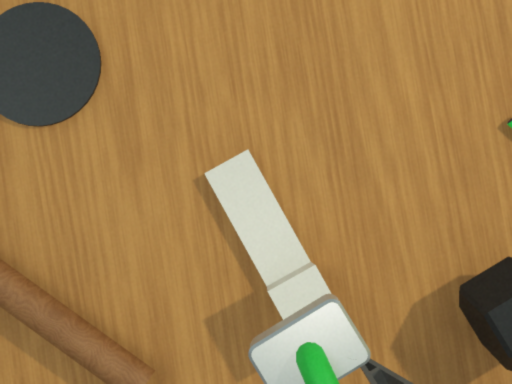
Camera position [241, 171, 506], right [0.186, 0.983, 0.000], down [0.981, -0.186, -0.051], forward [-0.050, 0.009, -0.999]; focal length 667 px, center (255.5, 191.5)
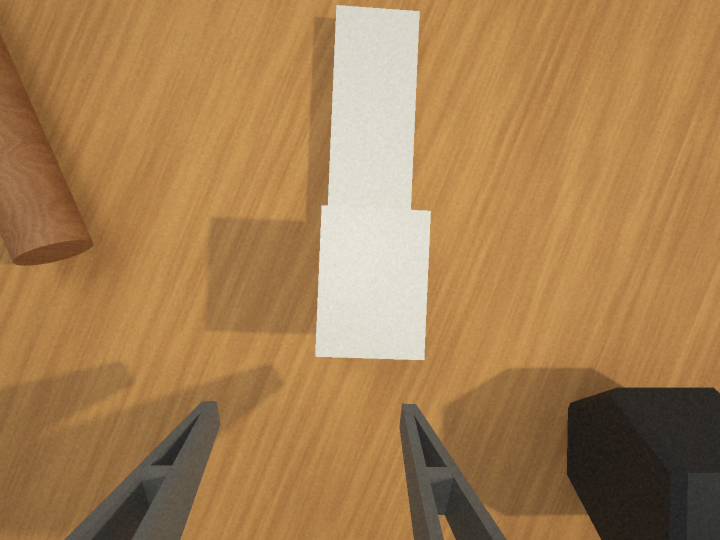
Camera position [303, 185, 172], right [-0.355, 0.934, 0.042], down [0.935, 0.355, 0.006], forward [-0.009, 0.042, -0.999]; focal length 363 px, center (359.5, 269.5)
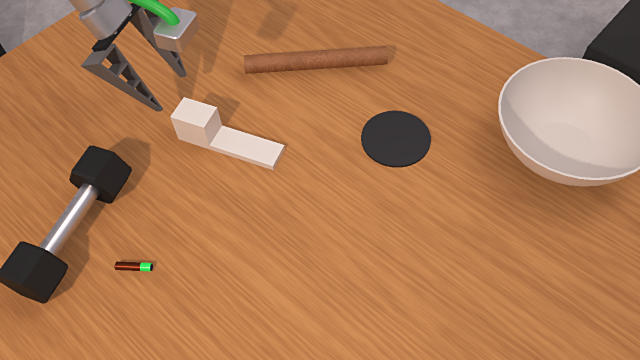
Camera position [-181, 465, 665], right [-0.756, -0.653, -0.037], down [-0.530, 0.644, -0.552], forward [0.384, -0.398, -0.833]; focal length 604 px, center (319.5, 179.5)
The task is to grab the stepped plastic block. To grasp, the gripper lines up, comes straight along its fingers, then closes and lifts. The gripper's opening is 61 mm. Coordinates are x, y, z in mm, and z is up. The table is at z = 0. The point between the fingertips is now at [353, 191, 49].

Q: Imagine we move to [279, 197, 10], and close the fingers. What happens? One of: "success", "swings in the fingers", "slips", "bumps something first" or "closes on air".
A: success
